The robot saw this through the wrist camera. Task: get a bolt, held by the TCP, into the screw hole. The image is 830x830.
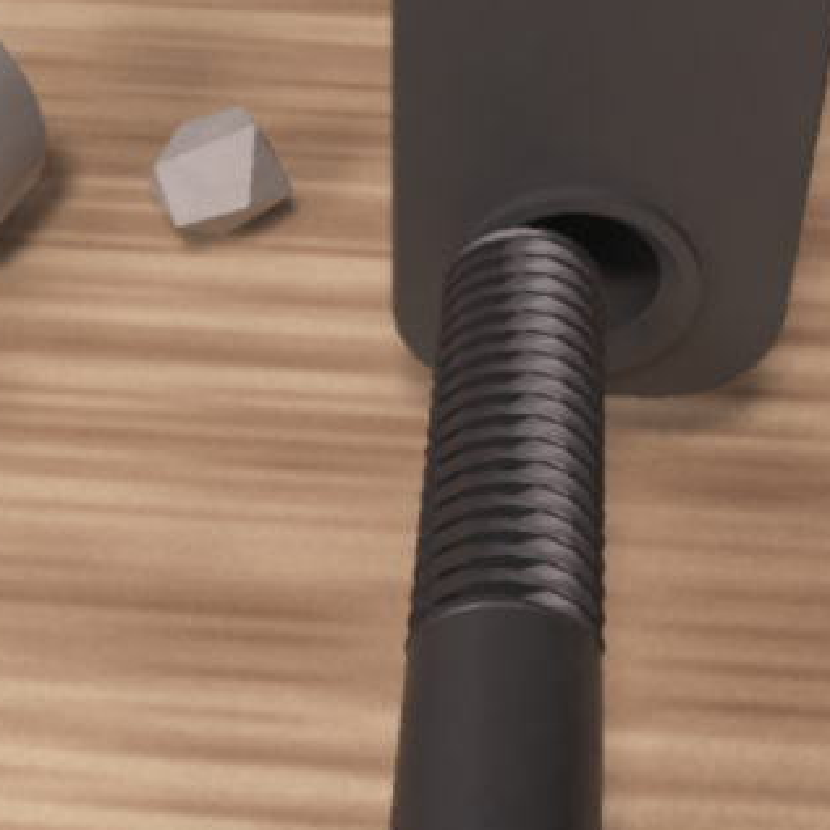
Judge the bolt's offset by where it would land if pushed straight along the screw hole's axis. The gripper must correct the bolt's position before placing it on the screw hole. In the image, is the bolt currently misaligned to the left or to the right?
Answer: To the left
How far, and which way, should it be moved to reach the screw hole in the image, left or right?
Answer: 5.1 mm right
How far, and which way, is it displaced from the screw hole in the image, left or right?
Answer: 5.1 mm left
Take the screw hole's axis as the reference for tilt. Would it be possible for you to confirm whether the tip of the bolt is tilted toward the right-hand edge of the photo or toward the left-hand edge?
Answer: It is tilted toward the right-hand edge.
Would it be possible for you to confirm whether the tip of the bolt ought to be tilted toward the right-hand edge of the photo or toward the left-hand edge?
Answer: It ought to be tilted toward the left-hand edge.
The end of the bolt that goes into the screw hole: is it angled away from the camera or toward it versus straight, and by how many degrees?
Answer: Away from the camera, 2°
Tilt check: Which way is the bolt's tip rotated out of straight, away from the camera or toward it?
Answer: The tip is rotated 2° away from the camera.
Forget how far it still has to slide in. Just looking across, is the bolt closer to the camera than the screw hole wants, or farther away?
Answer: closer
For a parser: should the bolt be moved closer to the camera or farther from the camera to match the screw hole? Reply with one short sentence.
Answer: It should be moved farther from the camera.
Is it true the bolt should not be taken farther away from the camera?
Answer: No
